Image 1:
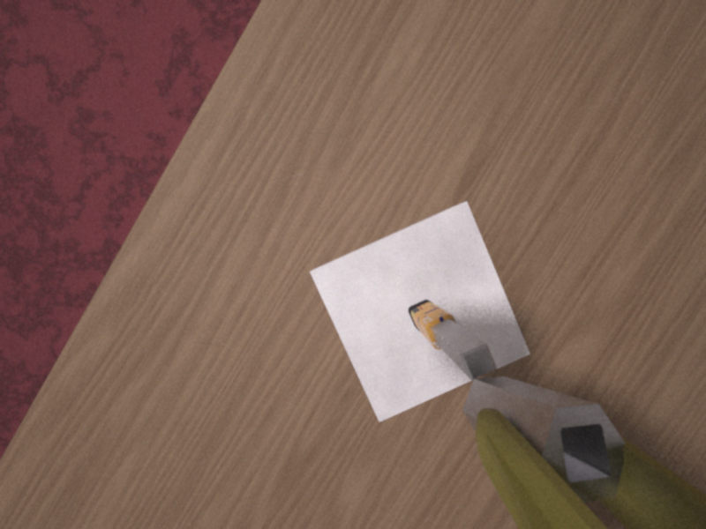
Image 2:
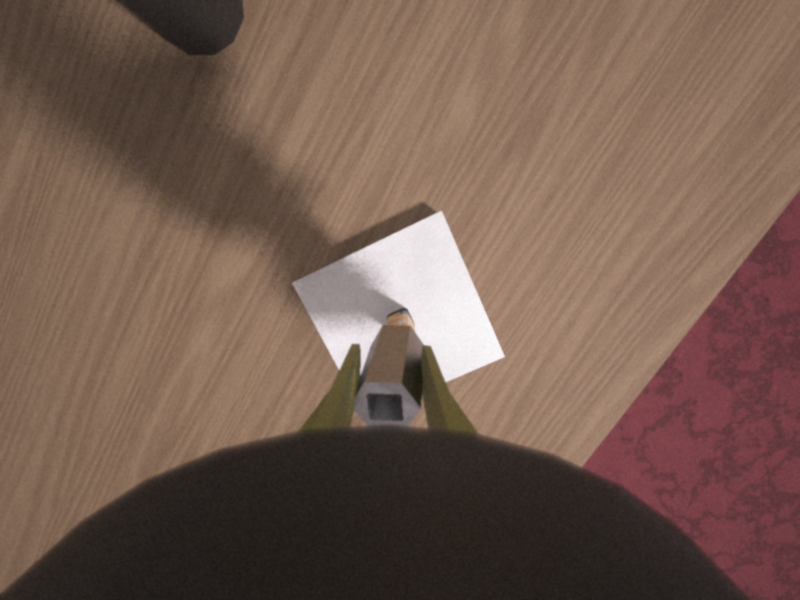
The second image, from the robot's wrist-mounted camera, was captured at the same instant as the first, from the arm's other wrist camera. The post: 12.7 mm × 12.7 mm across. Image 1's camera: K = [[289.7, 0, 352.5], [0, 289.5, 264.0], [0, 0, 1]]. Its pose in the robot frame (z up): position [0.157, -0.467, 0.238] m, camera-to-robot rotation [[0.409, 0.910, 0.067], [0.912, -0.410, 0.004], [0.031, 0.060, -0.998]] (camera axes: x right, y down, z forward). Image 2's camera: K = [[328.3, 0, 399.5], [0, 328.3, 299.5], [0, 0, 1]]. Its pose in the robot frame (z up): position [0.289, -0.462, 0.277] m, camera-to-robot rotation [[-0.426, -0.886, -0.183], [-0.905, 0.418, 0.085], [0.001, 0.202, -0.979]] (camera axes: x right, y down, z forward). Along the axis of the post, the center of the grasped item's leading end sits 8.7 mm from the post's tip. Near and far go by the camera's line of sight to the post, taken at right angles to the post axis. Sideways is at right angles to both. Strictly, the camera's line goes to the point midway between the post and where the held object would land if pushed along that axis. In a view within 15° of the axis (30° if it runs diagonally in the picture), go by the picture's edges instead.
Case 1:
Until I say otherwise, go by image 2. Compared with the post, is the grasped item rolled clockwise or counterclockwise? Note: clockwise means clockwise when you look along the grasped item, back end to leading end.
clockwise

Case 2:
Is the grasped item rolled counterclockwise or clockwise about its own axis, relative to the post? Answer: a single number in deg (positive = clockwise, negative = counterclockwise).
23.0

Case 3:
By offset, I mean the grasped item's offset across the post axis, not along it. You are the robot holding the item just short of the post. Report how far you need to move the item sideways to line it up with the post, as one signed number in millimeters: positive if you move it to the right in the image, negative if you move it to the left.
+2 mm

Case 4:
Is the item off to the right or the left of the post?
It's off to the left.

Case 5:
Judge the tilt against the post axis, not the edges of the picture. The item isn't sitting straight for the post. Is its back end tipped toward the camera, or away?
Away

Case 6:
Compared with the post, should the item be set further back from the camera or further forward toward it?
Further back

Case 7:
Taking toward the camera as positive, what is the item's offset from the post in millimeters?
15 mm

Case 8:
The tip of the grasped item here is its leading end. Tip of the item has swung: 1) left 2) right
2

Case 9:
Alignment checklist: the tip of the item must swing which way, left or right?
left
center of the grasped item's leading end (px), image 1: (492,407)
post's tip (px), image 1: (479,362)
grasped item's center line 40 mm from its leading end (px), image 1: (583,450)
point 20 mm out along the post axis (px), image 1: (505,384)
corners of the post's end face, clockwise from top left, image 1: (463,356), (486,346), (495,368), (473,378)
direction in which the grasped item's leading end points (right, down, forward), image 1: [-0.14, 0.19, 0.97]
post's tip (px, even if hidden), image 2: (401,367)
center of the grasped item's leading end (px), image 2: (397,345)
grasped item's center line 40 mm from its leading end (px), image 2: (385,405)
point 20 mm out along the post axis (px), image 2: (401,385)
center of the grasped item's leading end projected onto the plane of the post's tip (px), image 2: (397,339)
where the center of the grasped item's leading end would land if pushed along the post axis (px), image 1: (482,396)

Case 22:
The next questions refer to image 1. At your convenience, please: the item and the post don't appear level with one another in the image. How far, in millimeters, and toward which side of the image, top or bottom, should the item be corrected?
Toward the top, 10 mm
